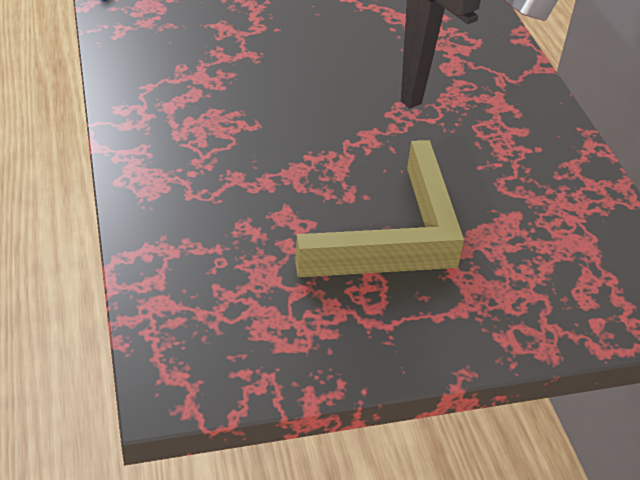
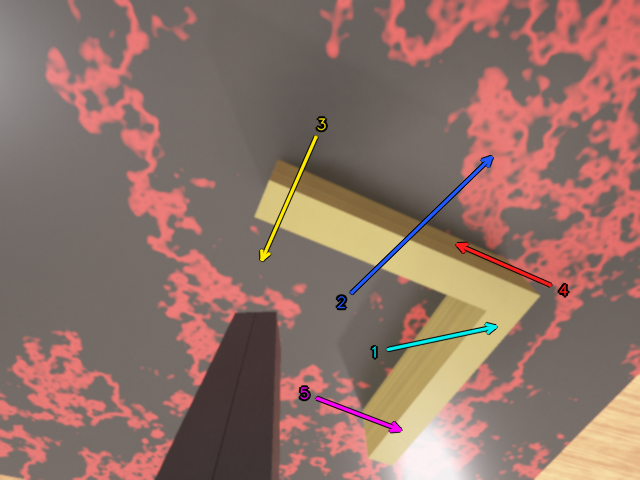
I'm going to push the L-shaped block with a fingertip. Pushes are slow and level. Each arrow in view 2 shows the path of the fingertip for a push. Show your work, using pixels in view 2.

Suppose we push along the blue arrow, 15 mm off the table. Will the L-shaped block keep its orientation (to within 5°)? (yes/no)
Center of mass: (412, 311)
Path: (351, 292) to (491, 157)
Looking along the push, its line passes 33 mm left of the center of mass.
Pushing on the left turns it clockwise.
Answer: no
